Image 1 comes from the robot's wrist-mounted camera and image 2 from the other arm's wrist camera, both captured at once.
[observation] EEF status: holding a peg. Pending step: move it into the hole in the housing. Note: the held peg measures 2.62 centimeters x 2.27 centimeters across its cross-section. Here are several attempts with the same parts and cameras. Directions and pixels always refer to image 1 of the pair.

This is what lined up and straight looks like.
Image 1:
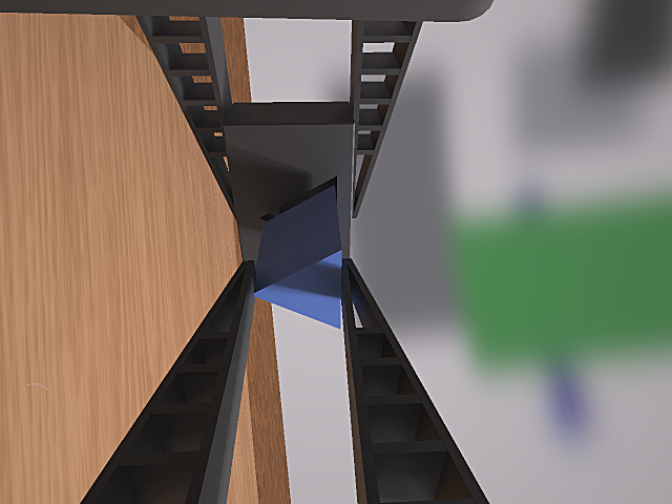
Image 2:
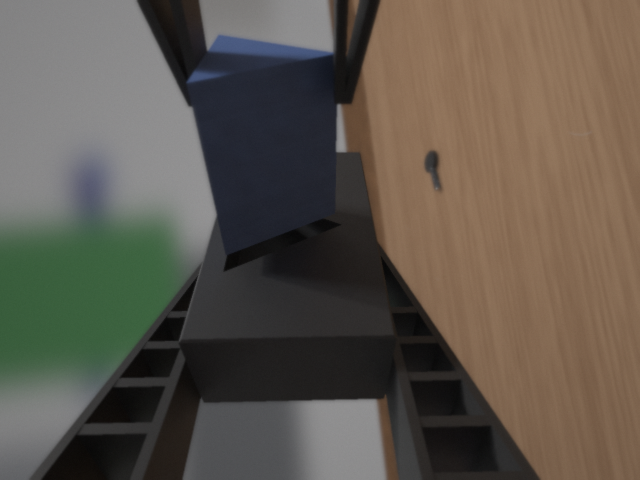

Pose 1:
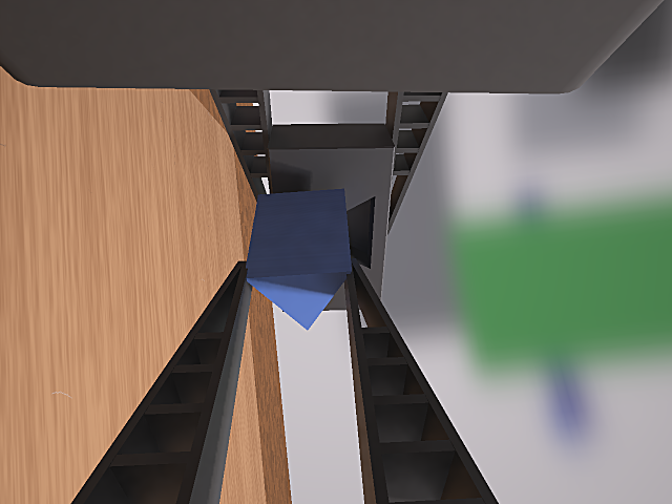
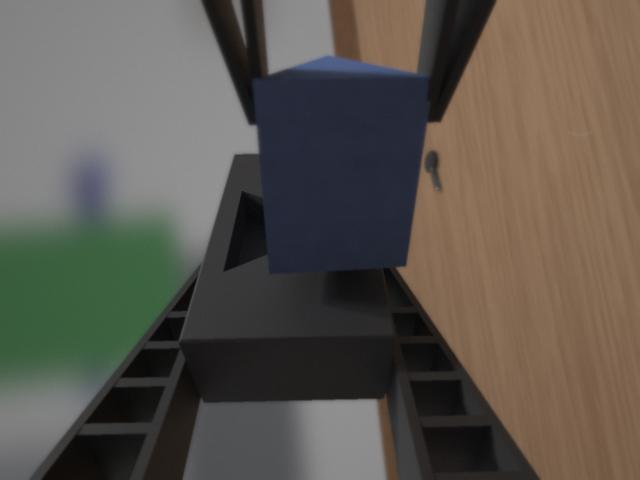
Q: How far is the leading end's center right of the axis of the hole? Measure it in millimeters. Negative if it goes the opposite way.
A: -13.8
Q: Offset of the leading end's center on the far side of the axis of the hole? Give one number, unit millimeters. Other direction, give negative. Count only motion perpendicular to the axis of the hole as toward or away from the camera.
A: -11.9
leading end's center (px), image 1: [304, 211]
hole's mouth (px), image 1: [348, 235]
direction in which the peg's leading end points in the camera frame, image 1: [-0.04, -0.68, 0.74]
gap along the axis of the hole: 3.0 mm

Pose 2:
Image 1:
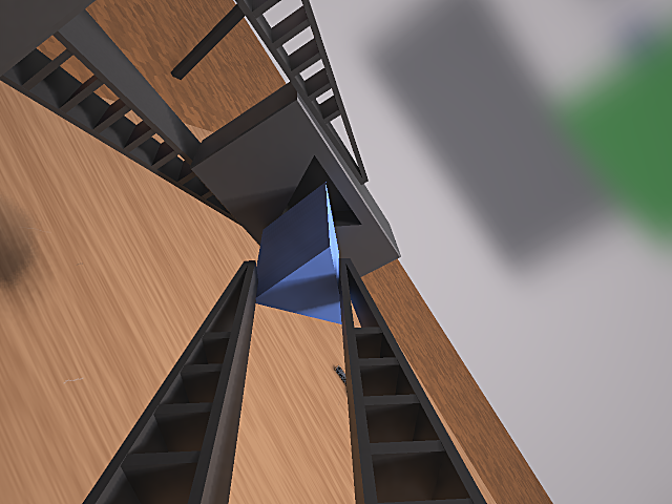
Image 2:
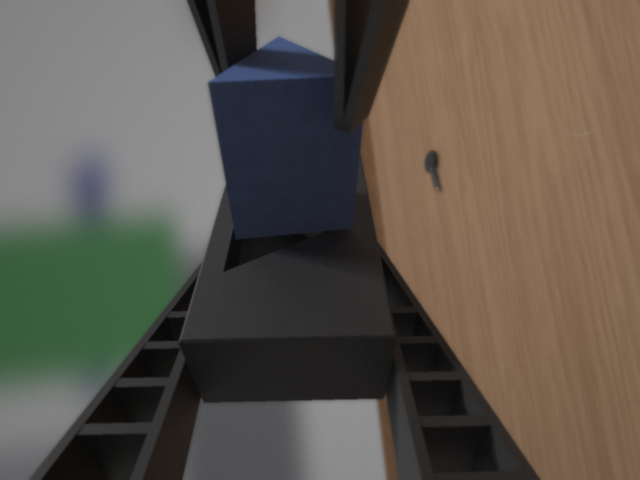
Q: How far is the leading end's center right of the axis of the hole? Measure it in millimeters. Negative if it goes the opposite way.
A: -2.9
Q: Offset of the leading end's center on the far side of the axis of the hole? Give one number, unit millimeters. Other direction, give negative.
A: 5.3
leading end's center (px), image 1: [309, 222]
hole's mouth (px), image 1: [316, 205]
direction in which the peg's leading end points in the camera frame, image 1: [-0.05, -0.56, 0.83]
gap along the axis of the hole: 1.3 mm

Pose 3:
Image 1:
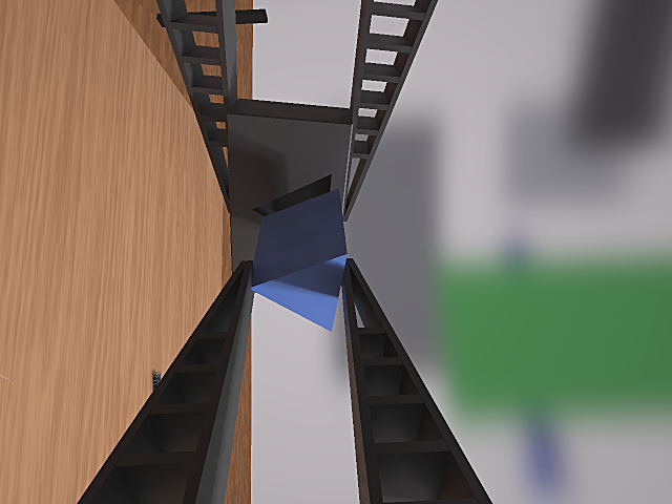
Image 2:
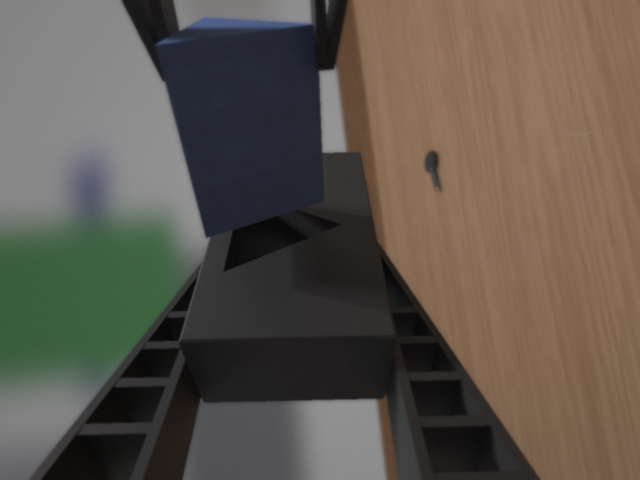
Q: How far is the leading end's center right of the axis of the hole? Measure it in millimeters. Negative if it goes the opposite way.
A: 2.4
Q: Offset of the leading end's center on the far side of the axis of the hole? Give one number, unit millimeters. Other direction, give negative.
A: -0.4
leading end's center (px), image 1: [309, 222]
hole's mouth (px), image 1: [302, 213]
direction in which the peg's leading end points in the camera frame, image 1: [-0.05, -0.56, 0.83]
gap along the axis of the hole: 7.2 mm
